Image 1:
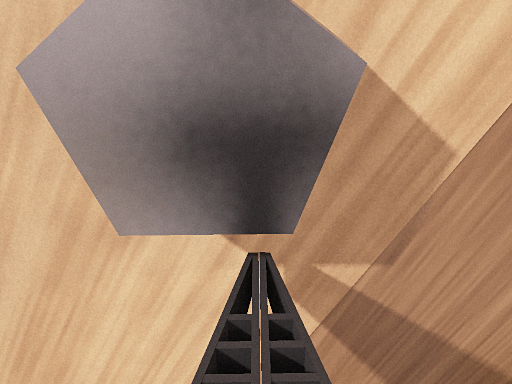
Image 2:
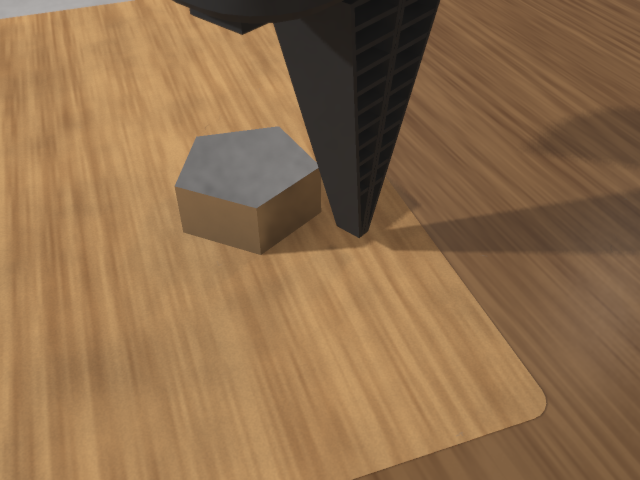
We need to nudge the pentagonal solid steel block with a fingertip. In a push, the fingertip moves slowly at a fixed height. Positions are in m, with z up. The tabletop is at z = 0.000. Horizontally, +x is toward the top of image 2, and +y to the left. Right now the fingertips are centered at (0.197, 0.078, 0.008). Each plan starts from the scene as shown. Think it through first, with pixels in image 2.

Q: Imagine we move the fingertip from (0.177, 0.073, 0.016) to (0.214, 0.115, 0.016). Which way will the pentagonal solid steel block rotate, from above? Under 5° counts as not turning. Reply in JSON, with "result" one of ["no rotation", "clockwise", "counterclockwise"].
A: Center of mass: (247, 186)
Path: (369, 247) to (260, 187)
Looking along the push, its line passes 0.001 m left of the center of mass.
That leaves almost no lever to turn it.
Answer: {"result": "no rotation"}

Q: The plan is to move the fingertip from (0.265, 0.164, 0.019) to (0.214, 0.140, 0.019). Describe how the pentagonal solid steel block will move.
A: Center of mass: (247, 186)
Path: (162, 117) to (198, 181)
Looking along the push, its line passes 0.020 m right of the center of mass.
Pushing on the right turns it counterclockwise.
Answer: It slides, and turns counterclockwise by about 20° (seen from above).
